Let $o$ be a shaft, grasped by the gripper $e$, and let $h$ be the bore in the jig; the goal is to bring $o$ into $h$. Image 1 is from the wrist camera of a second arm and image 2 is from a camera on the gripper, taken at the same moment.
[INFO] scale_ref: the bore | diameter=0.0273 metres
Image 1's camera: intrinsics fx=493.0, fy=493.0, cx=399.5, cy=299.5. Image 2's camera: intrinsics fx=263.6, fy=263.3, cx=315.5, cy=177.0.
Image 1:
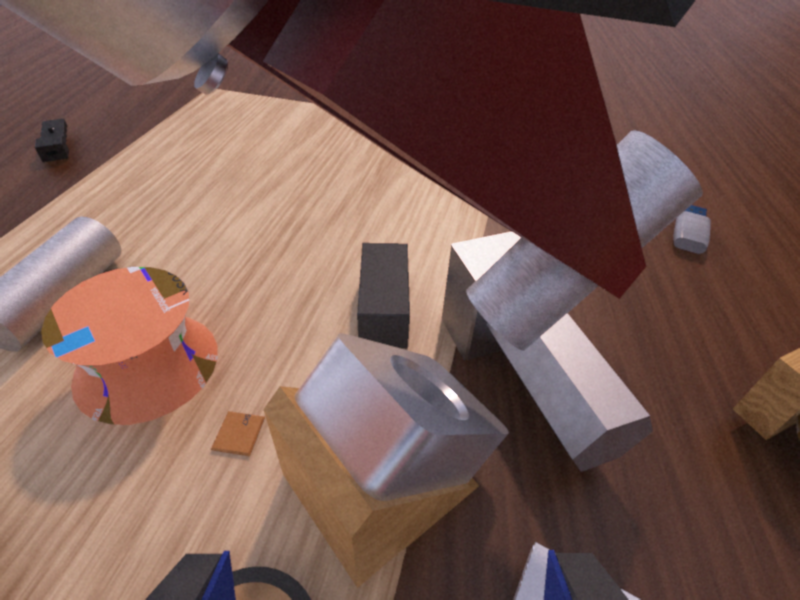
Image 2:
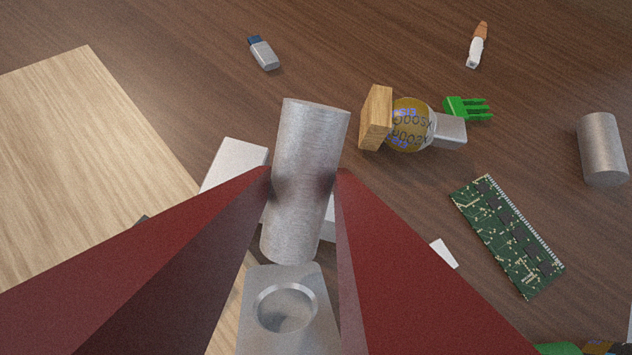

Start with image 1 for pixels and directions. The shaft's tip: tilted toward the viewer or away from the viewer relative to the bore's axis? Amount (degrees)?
Away, 6 degrees
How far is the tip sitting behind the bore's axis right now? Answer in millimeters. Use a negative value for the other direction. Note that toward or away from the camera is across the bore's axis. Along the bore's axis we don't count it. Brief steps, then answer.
Image 1: tip at x=495, y=319, bore at x=429, y=386
Image 2: tip at x=288, y=247, bore at x=285, y=305
Let g be the gap along the axis, d the offset away from image 1's camera, and s the offset to the right in image 1
s ≈ 3.5 mm
In image 1 it looks 29.4 mm out along the axis: 0.97 g + 0.26 d = 29.4
In image 2 it looks 24.0 mm out along the axis: 0.71 g + 0.63 d + 0.3 s = 24.0
Solving: g = 29.4 mm, d = 3.3 mm
Answer: 3.3
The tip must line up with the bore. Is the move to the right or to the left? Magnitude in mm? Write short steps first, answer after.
Tip at x=495, y=319, bore at x=429, y=386
Gap along the axis ≈ 29.7 mm
Pushed straight in, it lands at x=439, y=391
Its miss has a component of 10.9 px to the right
Scale that way ≈ 3.14 px/mm
Offset = 10.9 / 3.14 = 3.5 mm
Answer: Left, 3.5 mm
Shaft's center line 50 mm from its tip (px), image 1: x=622, y=202
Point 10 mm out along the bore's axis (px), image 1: x=448, y=361
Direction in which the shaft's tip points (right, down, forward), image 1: [-0.68, 0.68, 0.28]
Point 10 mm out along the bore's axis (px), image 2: x=285, y=288
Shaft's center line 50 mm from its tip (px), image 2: x=309, y=142
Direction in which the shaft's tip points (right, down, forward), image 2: [-0.21, 0.92, 0.32]
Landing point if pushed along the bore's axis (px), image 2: x=289, y=298
